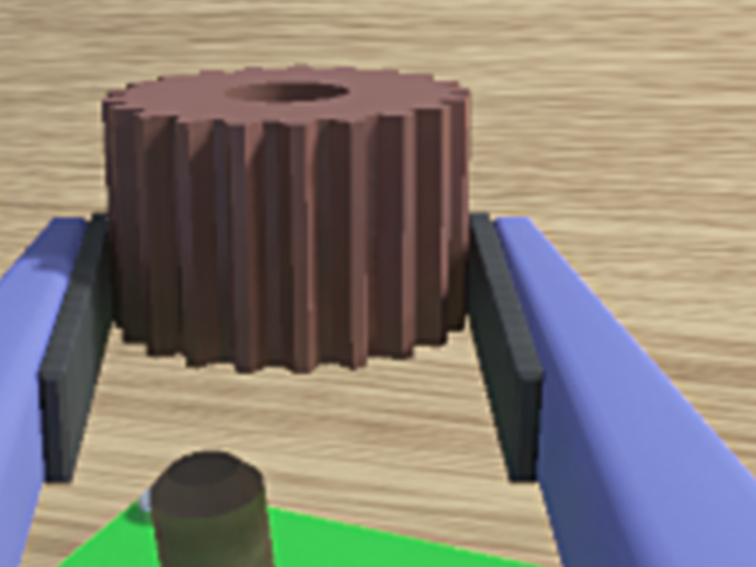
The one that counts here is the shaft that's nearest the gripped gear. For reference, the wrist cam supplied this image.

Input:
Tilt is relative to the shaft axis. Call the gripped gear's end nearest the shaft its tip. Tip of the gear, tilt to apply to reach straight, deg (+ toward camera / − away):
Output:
-6°
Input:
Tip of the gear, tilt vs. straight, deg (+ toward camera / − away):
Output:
6°
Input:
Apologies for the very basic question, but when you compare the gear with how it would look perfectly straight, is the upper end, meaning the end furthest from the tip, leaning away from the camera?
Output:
Yes
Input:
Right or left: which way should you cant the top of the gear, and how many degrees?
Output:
Left, 6 degrees
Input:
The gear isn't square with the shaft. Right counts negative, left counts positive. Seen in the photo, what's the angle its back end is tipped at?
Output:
-6°
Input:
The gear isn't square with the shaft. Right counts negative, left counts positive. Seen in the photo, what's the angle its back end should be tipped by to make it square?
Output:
6°
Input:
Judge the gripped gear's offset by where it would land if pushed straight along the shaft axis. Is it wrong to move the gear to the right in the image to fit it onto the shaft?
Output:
Yes
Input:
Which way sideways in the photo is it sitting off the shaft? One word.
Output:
right
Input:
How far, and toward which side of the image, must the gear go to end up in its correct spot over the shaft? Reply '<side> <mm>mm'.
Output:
left 9.4mm
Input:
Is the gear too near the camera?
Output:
No
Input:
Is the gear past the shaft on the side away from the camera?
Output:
Yes
